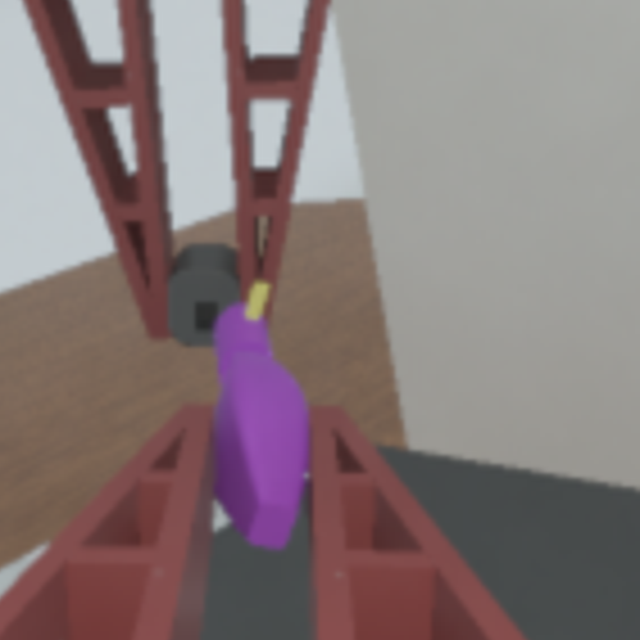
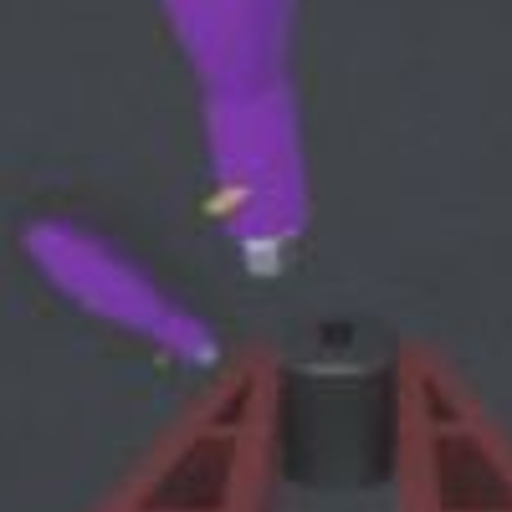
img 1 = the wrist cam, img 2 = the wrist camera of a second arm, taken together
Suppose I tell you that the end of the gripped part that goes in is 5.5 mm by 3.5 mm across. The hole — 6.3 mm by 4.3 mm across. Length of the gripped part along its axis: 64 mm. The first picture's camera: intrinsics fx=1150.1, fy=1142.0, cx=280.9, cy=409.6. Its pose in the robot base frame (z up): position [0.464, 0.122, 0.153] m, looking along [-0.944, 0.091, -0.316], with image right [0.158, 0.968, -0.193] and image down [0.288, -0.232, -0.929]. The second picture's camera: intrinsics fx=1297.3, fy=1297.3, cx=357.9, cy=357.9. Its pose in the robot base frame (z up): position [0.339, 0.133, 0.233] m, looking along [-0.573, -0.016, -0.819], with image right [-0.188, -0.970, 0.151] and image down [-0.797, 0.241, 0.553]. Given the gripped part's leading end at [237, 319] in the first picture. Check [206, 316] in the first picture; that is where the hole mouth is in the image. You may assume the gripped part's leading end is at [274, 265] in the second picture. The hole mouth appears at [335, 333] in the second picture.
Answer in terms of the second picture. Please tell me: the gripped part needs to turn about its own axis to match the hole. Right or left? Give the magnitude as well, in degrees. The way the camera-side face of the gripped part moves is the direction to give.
Unclear from this view: somewhere between 2° left and 37° right. I'd look again from closer, or from another side.
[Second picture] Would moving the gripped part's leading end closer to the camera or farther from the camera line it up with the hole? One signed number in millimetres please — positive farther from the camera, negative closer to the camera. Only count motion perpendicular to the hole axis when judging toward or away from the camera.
2.9
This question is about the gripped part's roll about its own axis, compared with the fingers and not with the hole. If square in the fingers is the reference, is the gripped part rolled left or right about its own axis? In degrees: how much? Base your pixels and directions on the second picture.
Unclear from this view: somewhere between 43° left and 4° left. I'd look again from closer, or from another side.
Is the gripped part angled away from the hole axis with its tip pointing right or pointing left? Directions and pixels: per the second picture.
right
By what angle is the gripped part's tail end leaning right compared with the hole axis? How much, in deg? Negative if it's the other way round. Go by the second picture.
-6
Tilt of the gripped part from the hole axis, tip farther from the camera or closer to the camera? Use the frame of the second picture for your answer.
closer
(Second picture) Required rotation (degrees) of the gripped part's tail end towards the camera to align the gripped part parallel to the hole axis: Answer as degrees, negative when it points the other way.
4
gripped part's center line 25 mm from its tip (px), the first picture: [248, 385]
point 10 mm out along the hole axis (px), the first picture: [202, 337]
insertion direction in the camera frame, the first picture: [0.01, -0.44, 0.90]
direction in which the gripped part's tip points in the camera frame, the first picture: [-0.10, -0.49, 0.87]
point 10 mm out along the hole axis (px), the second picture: [333, 255]
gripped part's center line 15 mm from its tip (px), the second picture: [254, 136]
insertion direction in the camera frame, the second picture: [0.01, 0.89, 0.45]
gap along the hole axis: 10.2 mm
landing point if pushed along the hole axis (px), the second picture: [278, 346]
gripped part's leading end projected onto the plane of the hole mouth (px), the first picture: [240, 299]
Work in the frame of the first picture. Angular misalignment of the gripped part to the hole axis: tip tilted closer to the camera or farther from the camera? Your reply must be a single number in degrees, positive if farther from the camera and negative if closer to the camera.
-2
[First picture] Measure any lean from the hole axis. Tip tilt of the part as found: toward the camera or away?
As found, the tip is tilted 2° toward the camera.
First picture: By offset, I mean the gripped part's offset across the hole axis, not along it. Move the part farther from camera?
Yes
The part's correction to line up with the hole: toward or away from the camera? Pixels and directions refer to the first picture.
Away
